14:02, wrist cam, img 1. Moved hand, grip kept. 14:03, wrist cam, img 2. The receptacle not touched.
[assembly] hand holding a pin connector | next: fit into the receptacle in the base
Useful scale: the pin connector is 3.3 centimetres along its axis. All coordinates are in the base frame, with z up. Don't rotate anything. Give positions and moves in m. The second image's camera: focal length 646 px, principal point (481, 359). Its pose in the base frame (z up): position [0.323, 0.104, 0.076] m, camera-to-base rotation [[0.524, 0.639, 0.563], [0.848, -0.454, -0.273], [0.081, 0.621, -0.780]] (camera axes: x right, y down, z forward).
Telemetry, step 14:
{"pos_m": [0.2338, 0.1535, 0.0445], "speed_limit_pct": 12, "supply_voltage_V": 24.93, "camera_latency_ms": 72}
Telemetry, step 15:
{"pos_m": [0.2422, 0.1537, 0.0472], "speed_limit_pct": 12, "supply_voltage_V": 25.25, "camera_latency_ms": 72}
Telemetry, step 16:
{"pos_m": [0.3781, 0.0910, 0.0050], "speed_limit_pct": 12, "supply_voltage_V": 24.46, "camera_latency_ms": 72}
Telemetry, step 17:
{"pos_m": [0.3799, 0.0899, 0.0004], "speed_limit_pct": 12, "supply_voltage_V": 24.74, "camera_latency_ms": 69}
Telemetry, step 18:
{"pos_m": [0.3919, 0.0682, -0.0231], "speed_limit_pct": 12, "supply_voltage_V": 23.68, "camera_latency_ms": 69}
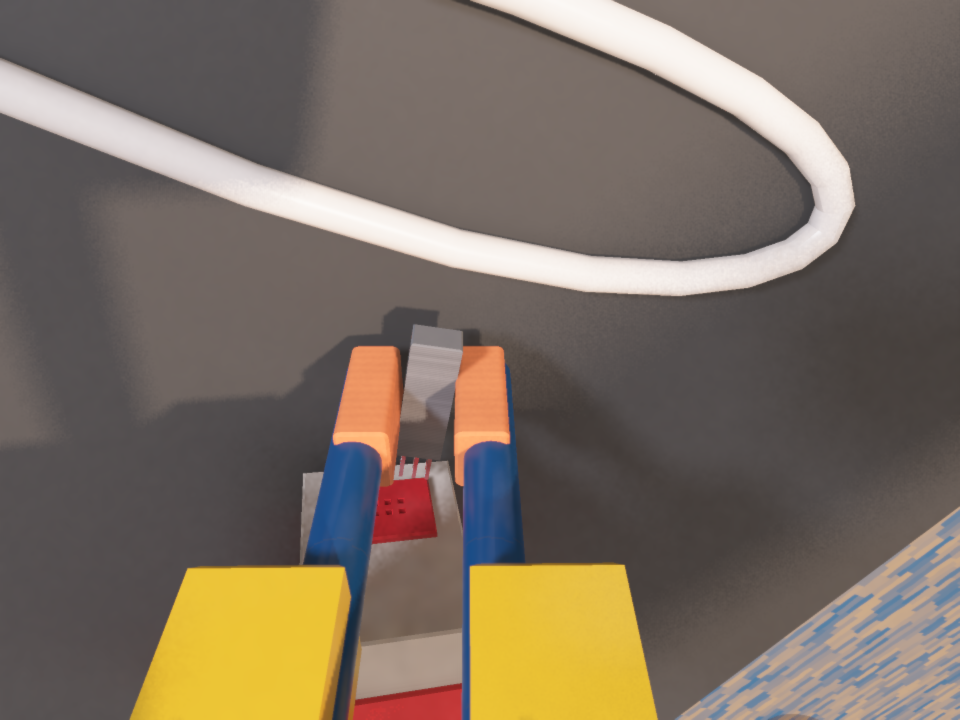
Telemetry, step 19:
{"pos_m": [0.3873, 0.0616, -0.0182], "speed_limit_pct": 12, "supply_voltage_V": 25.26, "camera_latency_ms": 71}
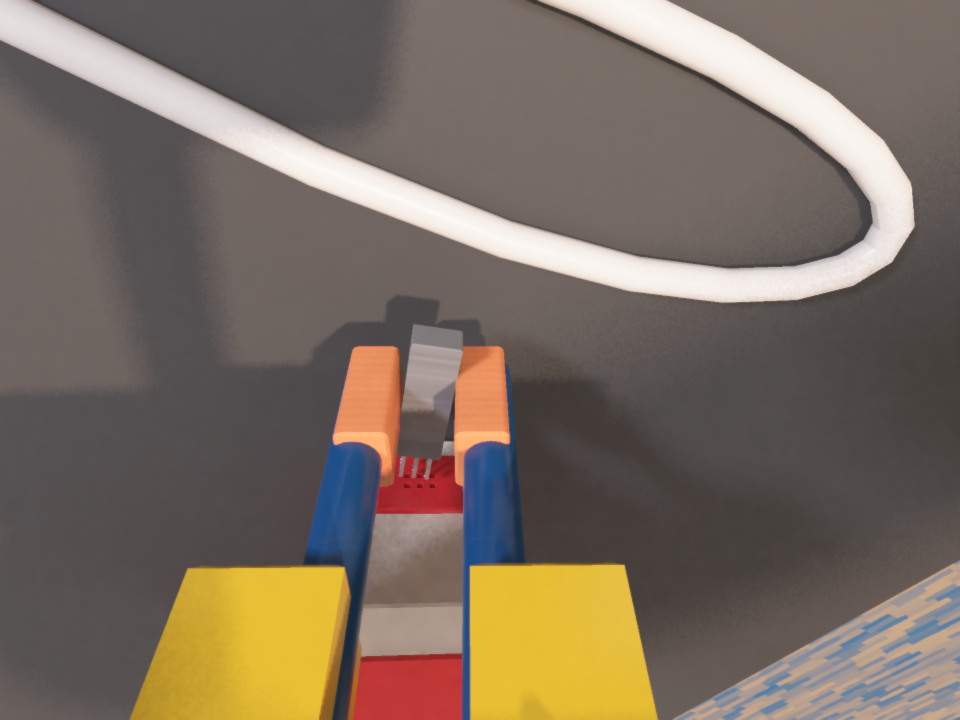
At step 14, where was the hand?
[0.2338, 0.1535, 0.0445]
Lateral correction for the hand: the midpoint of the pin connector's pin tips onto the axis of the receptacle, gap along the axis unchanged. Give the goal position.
[0.3881, 0.0627, -0.0189]
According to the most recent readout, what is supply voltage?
25.26 V
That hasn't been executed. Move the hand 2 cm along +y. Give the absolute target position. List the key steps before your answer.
Now at [0.3873, 0.0616, -0.0182]
Move by [0.0000, 0.0200, 0.0000]
x: 0.3873 + 0.0000 = 0.3873
y: 0.0616 + 0.0200 = 0.0816
z: -0.0182 + 0.0000 = -0.0182
=> [0.3873, 0.0816, -0.0182]
